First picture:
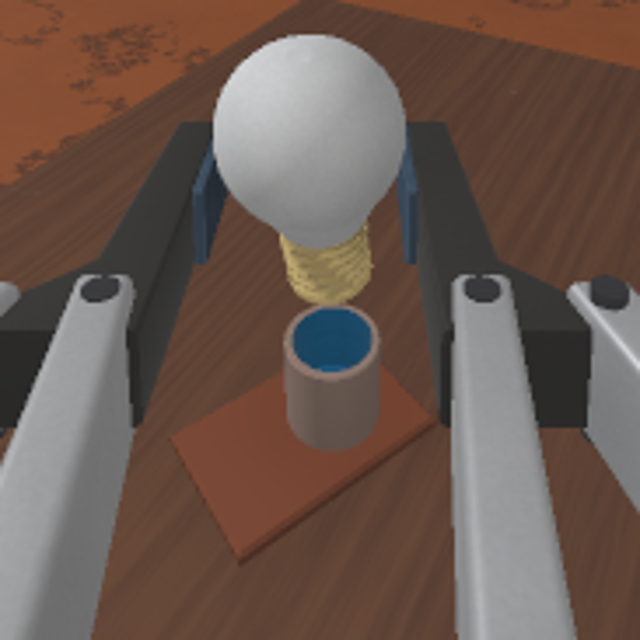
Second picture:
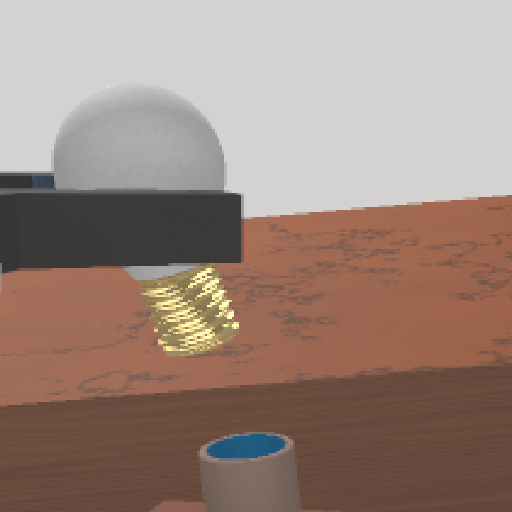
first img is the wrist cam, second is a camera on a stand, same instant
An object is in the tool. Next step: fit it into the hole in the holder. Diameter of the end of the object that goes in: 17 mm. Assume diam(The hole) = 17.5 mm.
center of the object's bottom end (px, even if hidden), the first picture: [329, 269]
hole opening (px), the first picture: [332, 338]
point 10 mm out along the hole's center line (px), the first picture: [331, 301]
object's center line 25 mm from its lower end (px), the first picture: [316, 180]
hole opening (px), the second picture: [246, 446]
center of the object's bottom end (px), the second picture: [202, 343]
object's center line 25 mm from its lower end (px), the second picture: [161, 228]
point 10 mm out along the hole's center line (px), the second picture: [240, 403]
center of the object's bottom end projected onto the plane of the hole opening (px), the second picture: [216, 454]
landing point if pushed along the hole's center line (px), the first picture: [330, 365]
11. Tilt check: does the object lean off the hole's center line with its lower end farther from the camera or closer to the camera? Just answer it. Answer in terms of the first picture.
farther
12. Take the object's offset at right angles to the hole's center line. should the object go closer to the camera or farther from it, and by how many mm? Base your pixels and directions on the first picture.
farther from the camera, 7.0 mm
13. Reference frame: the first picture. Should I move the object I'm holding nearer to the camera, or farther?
I should move it farther.
